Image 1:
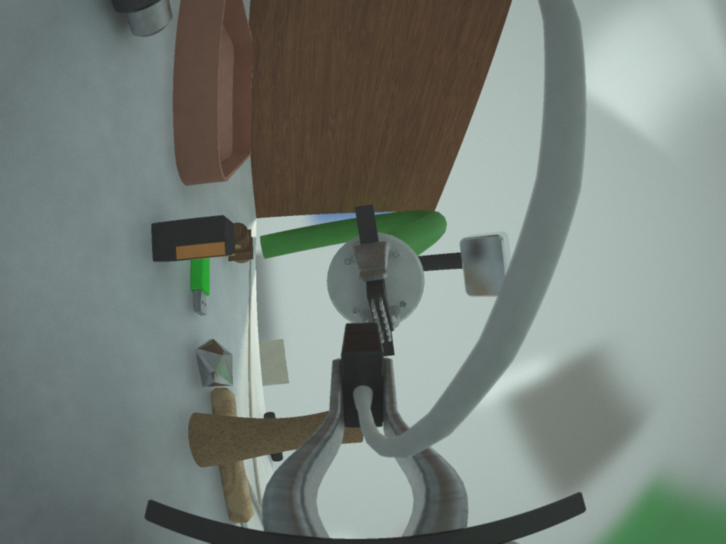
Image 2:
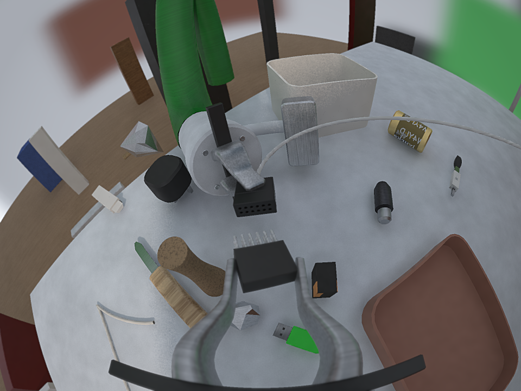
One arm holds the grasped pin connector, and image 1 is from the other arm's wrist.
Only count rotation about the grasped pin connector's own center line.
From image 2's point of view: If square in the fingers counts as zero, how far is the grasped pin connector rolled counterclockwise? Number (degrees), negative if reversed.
-5

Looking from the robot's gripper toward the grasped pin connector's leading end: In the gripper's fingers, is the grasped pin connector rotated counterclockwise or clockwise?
Clockwise

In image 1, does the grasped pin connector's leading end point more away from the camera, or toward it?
Toward

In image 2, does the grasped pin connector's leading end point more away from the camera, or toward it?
Away
